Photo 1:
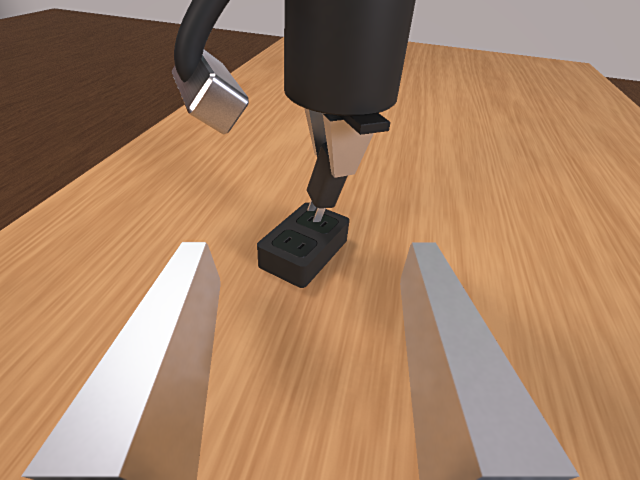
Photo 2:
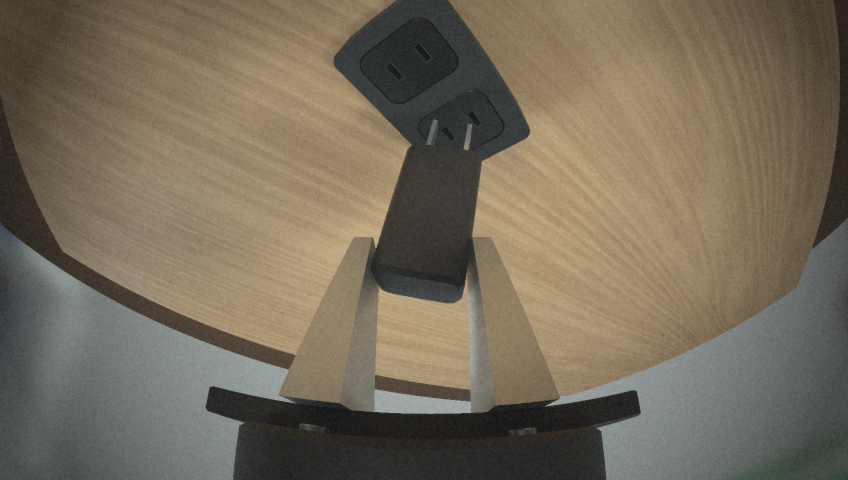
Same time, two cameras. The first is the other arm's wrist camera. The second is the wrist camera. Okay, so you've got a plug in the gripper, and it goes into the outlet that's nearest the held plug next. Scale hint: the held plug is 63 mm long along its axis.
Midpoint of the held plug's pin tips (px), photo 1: (313, 216)
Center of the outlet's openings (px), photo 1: (317, 221)
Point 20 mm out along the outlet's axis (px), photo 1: (318, 201)
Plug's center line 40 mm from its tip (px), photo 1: (328, 177)
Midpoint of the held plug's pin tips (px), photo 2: (452, 127)
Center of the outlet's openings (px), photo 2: (461, 127)
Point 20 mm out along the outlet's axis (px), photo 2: (465, 155)
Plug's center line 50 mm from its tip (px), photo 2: (426, 245)
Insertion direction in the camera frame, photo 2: [0.00, -0.77, 0.63]
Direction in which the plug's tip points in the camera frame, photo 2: [0.18, -0.85, 0.49]
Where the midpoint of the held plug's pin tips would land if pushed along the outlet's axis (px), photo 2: (451, 114)
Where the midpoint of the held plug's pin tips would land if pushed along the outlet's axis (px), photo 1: (313, 225)
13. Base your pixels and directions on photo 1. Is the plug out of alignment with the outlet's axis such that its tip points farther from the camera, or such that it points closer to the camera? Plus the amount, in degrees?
Farther, 5.8°
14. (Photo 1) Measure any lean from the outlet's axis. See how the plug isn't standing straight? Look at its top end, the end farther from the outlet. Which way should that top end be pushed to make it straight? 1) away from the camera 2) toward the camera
1
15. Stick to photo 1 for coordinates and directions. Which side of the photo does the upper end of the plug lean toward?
The right.
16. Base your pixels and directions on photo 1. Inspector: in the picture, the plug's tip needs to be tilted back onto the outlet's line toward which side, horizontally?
Right
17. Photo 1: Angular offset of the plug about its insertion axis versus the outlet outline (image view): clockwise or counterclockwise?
clockwise
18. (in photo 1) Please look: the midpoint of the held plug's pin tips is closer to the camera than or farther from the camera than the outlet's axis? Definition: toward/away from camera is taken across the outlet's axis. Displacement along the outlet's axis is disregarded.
Closer
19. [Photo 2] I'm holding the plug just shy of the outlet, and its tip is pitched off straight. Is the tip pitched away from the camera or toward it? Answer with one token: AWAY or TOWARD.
TOWARD
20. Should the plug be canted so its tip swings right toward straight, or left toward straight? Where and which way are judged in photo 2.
Left
